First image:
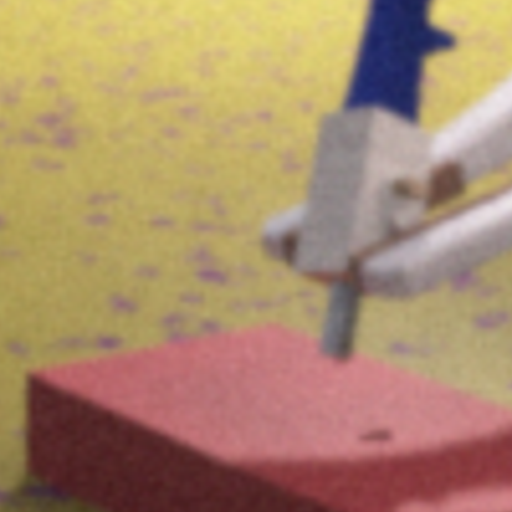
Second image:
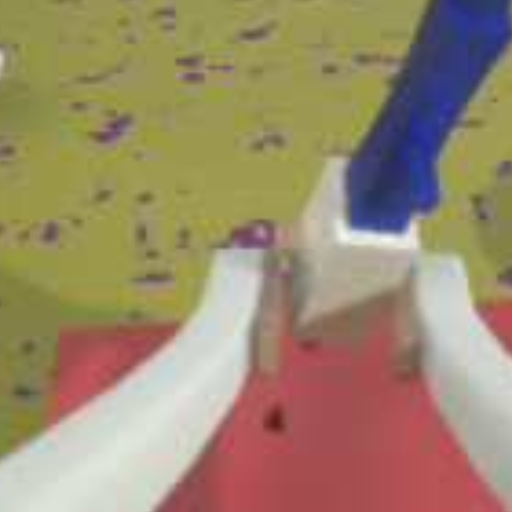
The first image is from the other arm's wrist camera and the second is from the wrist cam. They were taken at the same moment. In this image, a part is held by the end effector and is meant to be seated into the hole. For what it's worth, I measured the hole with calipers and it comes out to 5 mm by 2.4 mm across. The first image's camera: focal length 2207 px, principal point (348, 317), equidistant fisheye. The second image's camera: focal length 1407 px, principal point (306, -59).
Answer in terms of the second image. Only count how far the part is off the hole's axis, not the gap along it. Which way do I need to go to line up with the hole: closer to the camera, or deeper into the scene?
Closer to the camera.

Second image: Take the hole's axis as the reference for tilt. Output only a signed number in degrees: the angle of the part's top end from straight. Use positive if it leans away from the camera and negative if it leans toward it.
-23

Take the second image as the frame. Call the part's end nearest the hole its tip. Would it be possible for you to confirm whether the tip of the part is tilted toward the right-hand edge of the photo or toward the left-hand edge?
It is tilted toward the left-hand edge.

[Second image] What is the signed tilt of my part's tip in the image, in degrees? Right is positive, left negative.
-15°

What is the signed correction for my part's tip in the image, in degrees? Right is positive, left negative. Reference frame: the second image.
15°

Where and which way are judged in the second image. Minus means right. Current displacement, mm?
-4 mm
